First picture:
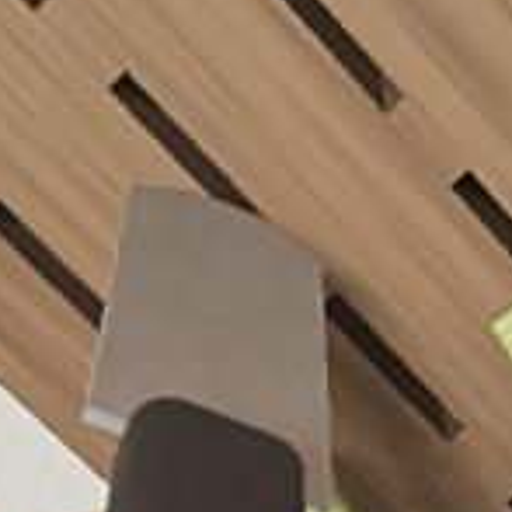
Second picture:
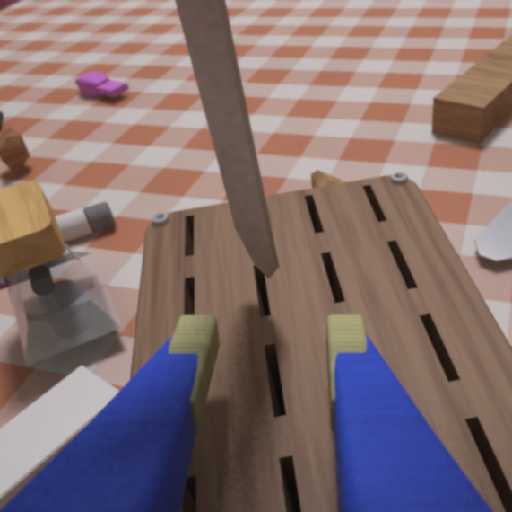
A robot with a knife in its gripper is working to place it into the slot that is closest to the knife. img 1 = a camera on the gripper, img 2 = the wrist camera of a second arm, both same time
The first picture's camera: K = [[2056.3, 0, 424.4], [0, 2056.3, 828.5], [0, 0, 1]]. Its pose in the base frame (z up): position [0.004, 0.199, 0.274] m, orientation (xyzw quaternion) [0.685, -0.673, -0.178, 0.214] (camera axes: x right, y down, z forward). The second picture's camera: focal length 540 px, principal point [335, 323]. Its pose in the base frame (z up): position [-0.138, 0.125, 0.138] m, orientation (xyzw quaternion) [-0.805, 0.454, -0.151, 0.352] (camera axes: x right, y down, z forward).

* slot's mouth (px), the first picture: [191, 157]
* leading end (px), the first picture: [227, 207]
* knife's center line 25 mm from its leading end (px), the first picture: [222, 284]
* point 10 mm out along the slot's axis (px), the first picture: [186, 181]
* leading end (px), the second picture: [261, 270]
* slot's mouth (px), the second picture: [261, 289]
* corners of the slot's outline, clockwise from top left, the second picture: [253, 265], [263, 263], [270, 315], [260, 317]
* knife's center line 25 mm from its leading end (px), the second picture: [242, 189]
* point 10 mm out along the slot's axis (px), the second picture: [255, 261]
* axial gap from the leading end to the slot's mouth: 10.7 mm
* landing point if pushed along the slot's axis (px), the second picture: [268, 299]
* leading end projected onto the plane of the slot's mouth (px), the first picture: [230, 181]
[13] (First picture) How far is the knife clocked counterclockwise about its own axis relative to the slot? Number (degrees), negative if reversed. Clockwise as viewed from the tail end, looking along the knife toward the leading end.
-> 24
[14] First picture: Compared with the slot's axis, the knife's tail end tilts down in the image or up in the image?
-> down
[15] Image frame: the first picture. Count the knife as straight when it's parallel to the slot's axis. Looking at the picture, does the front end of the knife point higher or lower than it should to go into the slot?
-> higher
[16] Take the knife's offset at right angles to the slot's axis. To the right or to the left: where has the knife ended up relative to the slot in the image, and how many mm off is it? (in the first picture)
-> To the right, 4.3 mm
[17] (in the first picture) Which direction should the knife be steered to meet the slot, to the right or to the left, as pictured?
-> It should be steered to the left.
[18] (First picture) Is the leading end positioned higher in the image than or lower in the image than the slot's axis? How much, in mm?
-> 2.7 mm lower
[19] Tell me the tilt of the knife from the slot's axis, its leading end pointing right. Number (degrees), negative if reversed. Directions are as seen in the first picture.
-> -1
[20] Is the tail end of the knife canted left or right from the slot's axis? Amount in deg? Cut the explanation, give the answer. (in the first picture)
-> 1° right
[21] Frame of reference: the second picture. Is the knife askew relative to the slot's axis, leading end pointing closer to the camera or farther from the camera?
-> farther
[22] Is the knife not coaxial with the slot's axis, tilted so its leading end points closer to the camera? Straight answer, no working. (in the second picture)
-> no
